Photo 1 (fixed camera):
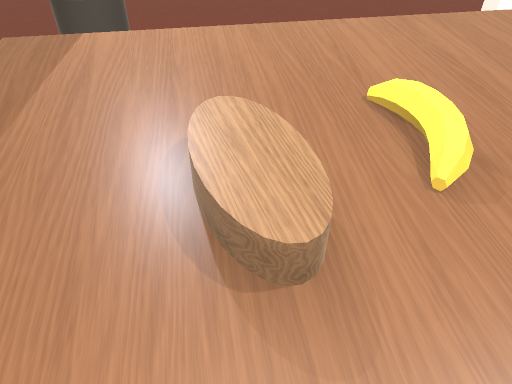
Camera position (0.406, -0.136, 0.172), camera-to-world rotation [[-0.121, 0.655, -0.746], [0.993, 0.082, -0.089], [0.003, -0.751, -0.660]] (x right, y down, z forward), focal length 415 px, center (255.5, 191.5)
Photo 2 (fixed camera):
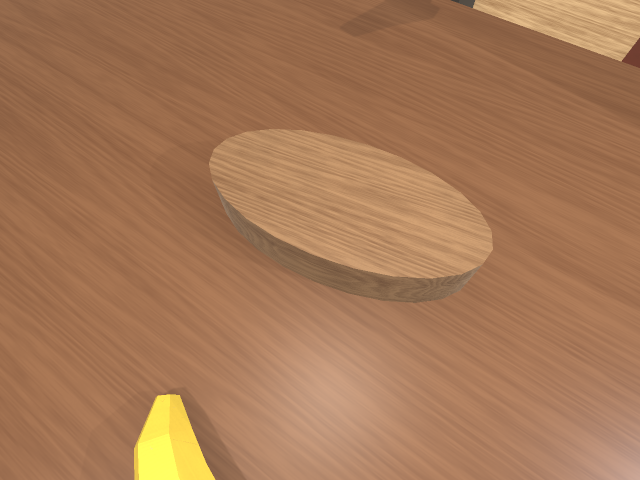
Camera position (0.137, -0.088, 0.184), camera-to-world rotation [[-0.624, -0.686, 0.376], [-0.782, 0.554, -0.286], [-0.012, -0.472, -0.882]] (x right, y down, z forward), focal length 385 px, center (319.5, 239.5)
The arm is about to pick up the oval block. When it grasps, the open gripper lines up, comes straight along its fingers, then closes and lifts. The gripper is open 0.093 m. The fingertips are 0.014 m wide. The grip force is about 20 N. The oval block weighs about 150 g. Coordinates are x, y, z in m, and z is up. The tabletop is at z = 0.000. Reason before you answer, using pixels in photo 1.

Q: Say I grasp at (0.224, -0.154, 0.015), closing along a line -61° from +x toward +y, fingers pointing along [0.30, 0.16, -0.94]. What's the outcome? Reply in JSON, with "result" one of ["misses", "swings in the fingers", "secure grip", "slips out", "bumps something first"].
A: Open fingertips: (183, 207) and (332, 168)
Their height above the table: 0.015 m
Way in: clear.
The fingers overlap it by 0.020 m from their tips.
Width at the pads: 0.068 m
Once gripped, the pads press on it head-on.
Weight: about 150 g
Center of mass: (253, 175)
The pads can hold that.
Answer: {"result": "secure grip"}
